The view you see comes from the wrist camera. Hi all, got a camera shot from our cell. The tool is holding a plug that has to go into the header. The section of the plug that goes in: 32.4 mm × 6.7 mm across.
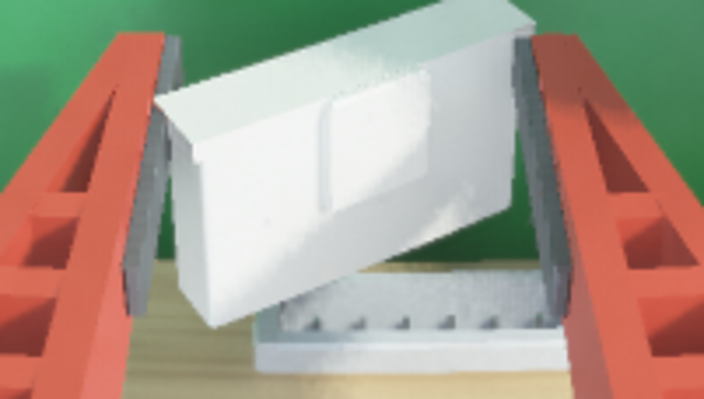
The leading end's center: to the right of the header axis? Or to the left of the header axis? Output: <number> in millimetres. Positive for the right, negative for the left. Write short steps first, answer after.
Leading end at (350, 248), header at (451, 306)
Gap along the axis ≈ 6.5 mm
Pushed straight in, it lands at (350, 299)
Its miss has a component of 101.7 px to the left
Scale that way ≈ 10.62 px/mm
Offset = 101.7 / 10.62 = 9.6 mm
=> -9.6
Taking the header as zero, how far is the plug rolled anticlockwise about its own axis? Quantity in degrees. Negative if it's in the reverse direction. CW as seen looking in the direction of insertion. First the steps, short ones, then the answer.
Across its leading end, its midline runs from (193, 308) to (492, 189)
Matched to the header, that would run from (174, 245) to (525, 246)
So it's rolled about 32° anticlockwise
=> 32
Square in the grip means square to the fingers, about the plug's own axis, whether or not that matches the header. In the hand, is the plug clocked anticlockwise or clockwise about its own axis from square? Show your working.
Across its leading end, its midline runs from (193, 308) to (492, 189)
Square in the fingers, that would run from (174, 245) to (525, 246)
So it's rolled about 32° anticlockwise
=> anticlockwise
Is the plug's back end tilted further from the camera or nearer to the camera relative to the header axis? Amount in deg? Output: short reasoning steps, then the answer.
Leading end at (350, 248)
20 mm back along its center line: (351, 74)
If it were straight, that would be at (350, 69)
The difference has a component of 5.2 px nearer to the camera
At about 6.29 px/mm, that's 5.2 / 6.29 = 0.8 mm
Its back end leans asin(0.8 / 20) = 2° that way, so its leading end points further from the camera
=> nearer, 2°
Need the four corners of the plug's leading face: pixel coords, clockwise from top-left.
(176, 286), (472, 171), (512, 207), (211, 331)
